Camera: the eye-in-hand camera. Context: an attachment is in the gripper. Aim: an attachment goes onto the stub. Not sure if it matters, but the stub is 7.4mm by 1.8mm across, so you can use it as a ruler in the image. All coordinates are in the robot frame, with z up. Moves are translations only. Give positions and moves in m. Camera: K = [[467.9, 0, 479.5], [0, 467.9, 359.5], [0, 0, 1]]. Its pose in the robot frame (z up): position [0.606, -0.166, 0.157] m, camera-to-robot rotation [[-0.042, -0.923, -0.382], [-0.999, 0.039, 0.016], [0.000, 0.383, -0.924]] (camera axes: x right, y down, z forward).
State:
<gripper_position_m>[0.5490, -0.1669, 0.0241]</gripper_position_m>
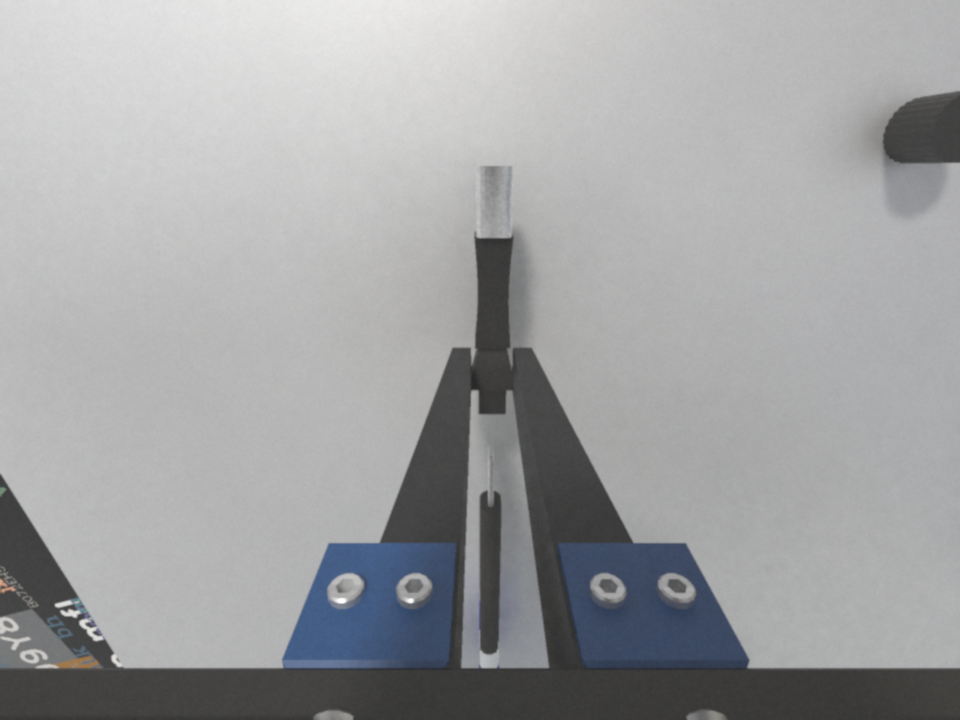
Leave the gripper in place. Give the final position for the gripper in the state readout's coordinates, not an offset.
[0.5490, -0.1669, 0.0241]
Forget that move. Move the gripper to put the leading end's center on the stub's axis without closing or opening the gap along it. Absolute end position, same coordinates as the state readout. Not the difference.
[0.5490, -0.1669, 0.0241]
